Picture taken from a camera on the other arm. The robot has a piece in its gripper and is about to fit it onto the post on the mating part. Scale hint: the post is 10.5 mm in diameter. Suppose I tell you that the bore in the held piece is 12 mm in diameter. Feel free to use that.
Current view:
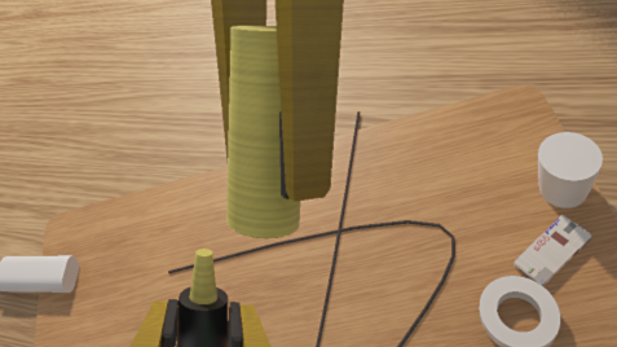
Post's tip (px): (204, 252)
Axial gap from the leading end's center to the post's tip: 4.1 mm
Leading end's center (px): (262, 224)
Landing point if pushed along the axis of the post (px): (262, 243)
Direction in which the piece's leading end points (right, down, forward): [-0.02, 0.99, 0.17]
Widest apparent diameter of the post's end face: 17 px
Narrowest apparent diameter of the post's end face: 7 px
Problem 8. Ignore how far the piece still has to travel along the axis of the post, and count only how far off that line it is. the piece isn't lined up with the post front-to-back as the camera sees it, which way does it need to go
forward, toward the camera
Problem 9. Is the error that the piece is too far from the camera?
Yes
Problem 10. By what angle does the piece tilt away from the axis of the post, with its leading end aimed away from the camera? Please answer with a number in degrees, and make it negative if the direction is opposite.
0.0
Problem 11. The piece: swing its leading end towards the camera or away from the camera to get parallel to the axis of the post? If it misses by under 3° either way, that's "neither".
neither
